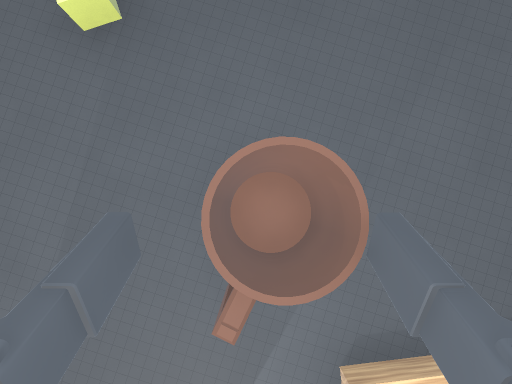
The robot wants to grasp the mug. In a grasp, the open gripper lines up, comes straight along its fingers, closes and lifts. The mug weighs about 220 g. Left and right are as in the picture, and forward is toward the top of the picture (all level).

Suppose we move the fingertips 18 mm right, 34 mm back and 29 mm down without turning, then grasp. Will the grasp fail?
No
